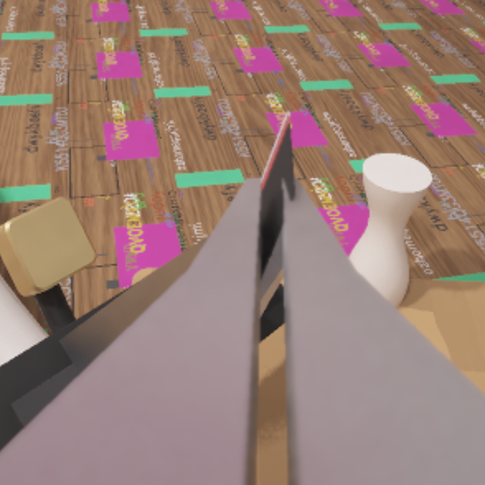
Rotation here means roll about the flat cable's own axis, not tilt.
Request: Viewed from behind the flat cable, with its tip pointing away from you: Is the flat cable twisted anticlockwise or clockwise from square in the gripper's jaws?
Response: clockwise
